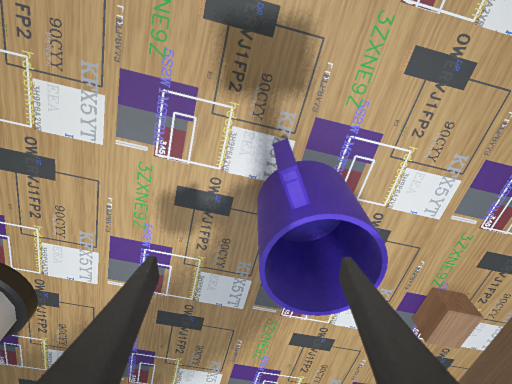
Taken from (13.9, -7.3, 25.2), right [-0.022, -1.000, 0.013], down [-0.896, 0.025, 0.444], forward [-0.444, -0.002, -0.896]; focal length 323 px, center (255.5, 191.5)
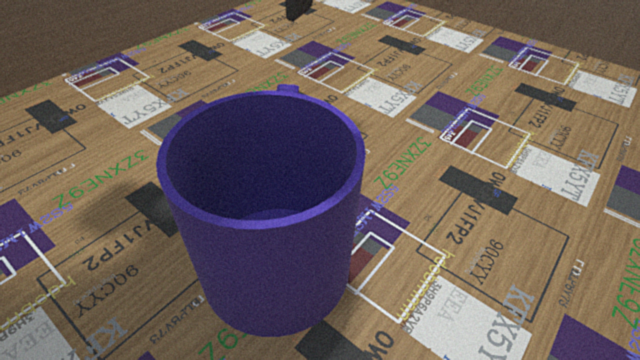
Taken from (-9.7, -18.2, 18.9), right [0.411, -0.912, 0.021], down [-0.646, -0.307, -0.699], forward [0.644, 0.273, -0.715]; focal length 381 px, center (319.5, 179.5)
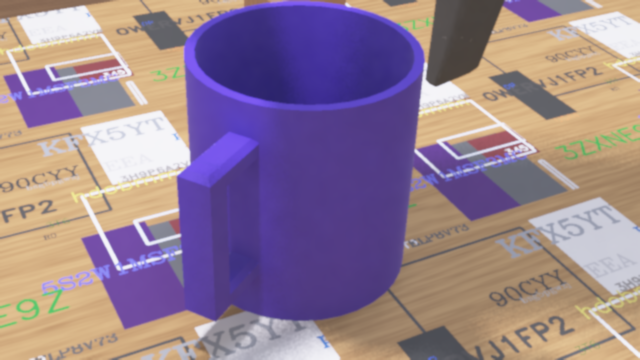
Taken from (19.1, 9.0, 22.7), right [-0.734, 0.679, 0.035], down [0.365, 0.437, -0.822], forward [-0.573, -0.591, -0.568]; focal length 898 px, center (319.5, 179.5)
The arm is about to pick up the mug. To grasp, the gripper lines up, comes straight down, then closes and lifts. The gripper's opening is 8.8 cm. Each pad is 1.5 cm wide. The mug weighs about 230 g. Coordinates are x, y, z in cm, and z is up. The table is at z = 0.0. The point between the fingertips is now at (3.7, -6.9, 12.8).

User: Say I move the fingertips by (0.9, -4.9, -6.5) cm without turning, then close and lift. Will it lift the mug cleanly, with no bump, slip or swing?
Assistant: Yes

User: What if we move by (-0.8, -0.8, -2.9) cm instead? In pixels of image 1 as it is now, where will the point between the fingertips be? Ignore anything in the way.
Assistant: (263, 244)

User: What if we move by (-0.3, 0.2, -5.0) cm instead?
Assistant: (247, 219)
